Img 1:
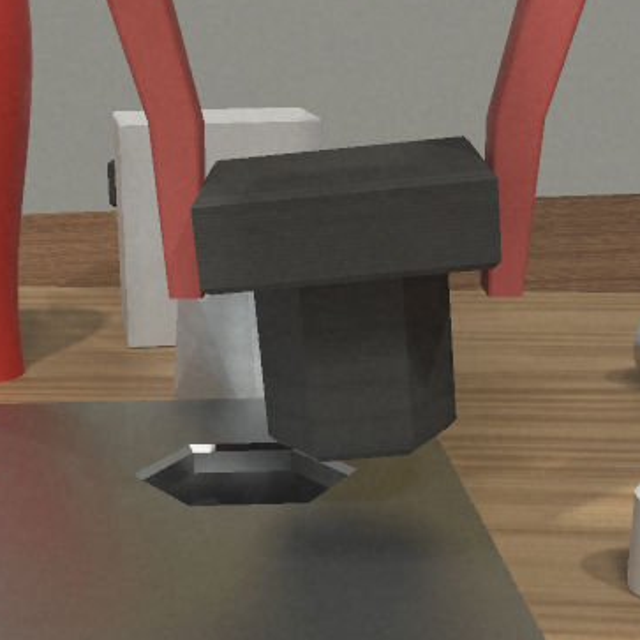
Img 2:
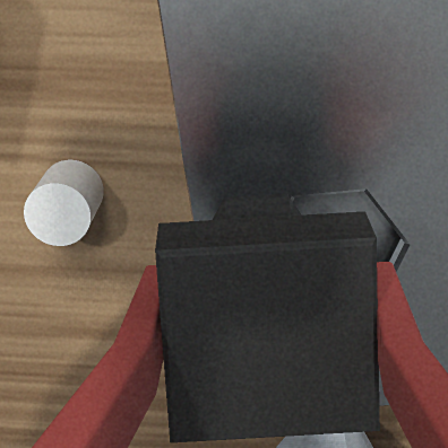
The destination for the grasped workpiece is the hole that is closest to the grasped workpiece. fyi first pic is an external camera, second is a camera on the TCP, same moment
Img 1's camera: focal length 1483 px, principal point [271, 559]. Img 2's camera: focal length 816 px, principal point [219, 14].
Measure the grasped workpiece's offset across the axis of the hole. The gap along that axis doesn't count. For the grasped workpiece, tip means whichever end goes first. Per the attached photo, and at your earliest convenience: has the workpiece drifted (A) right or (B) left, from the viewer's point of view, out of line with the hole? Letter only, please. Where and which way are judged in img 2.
B

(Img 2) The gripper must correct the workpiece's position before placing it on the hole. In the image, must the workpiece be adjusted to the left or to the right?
To the right

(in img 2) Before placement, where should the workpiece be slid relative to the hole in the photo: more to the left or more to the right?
It should be slid more to the right.

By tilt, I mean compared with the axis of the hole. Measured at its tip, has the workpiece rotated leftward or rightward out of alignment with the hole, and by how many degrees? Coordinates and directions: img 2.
Leftward, 5.2°

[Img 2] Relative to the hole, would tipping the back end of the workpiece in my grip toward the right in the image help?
No

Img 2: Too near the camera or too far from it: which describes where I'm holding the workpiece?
Too near the camera.

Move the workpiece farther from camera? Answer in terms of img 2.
Yes

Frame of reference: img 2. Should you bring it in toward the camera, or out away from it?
Out away from it

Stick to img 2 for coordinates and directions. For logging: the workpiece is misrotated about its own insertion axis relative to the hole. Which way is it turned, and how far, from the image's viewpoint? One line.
clockwise 4.8 degrees

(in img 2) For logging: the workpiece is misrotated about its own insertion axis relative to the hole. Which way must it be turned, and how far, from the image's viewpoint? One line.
counterclockwise 4.8 degrees
